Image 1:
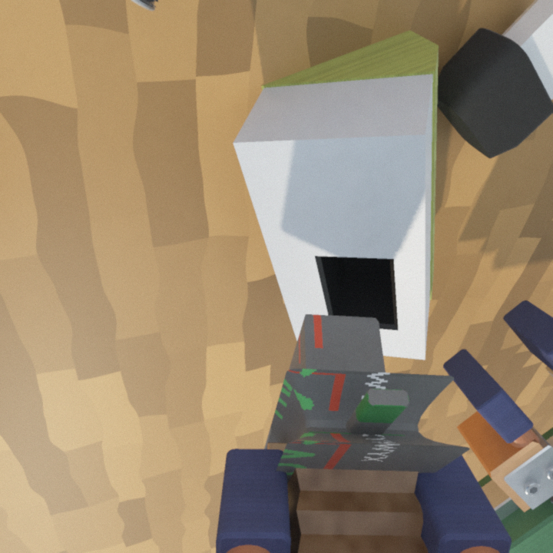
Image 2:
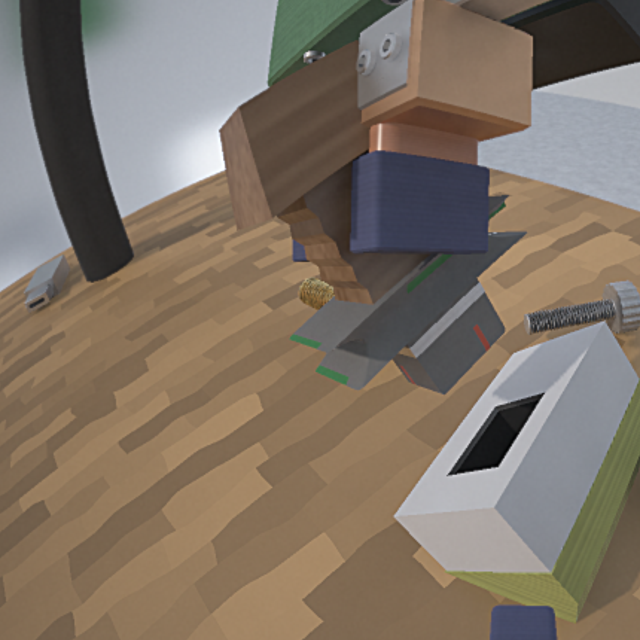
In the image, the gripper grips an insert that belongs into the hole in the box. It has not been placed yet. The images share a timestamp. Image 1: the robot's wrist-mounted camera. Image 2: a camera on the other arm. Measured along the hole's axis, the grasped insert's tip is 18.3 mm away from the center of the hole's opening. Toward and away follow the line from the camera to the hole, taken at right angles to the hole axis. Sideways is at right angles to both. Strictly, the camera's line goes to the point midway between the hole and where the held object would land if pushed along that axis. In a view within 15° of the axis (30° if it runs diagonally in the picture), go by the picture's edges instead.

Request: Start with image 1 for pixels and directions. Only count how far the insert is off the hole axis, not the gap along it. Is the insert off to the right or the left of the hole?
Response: It's off to the left.

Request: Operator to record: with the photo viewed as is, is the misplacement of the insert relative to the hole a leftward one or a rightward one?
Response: Leftward

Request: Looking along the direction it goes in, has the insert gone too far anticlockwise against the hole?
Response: No

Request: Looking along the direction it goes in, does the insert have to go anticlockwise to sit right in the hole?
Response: Yes

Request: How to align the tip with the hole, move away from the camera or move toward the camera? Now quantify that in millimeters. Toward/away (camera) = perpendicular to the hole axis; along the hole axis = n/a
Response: away, 6.0 mm

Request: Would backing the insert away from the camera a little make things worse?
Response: No

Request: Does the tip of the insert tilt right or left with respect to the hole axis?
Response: left

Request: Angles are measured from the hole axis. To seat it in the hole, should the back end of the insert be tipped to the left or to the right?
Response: left

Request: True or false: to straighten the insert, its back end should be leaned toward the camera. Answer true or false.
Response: true

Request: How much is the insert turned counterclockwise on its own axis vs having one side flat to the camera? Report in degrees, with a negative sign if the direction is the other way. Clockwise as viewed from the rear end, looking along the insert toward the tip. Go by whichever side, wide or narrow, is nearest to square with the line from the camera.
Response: -12.8

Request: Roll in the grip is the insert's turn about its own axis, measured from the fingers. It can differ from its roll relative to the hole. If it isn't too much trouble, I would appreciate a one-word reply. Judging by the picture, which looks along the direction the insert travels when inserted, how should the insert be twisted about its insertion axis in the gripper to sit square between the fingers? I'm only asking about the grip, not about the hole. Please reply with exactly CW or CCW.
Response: CCW
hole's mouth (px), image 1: (358, 295)
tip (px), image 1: (329, 342)
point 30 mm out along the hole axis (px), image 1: (334, 413)
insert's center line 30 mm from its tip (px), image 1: (340, 505)
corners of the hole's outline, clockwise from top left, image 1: (319, 259), (389, 261), (394, 327), (333, 322)
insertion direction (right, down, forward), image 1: [0.26, -0.74, 0.63]
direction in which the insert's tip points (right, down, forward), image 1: [0.00, -0.81, 0.58]
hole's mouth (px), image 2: (496, 433)
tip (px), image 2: (458, 358)
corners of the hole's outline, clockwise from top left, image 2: (496, 408), (540, 395), (497, 464), (451, 472)
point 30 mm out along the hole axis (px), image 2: (419, 331)
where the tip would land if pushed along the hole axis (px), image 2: (502, 416)
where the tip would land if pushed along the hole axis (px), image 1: (345, 275)
